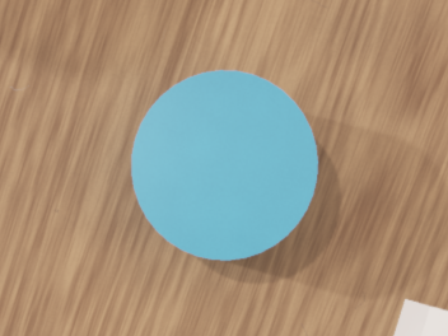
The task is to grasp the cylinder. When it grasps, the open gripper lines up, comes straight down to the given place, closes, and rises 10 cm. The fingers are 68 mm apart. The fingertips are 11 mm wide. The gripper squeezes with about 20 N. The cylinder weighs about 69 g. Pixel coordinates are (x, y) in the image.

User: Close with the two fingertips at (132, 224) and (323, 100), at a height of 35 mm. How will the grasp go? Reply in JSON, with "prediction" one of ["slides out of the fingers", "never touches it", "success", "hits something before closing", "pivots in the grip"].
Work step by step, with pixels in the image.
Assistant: Way in: clear.
Between the pads: nothing. They close 5 mm short of it.
Answer: {"prediction": "never touches it"}
